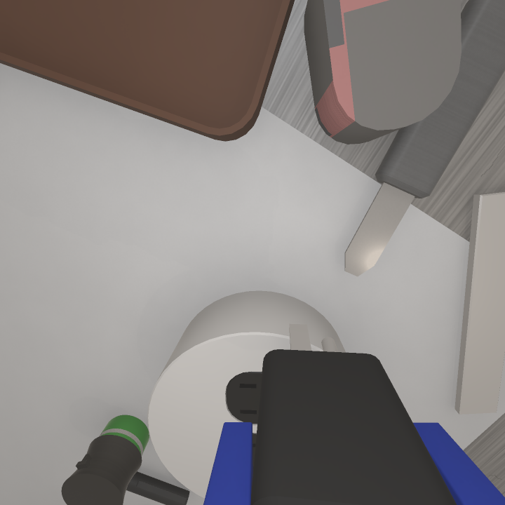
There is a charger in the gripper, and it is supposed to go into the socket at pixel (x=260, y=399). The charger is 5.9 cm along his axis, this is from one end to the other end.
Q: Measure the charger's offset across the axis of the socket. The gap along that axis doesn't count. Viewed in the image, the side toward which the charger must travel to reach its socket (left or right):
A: Left
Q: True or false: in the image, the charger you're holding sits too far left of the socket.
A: False
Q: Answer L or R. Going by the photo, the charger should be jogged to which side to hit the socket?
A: L
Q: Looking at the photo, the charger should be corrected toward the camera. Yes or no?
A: No
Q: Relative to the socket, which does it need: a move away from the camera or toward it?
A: away
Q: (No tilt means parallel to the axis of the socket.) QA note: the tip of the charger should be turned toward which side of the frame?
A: Left
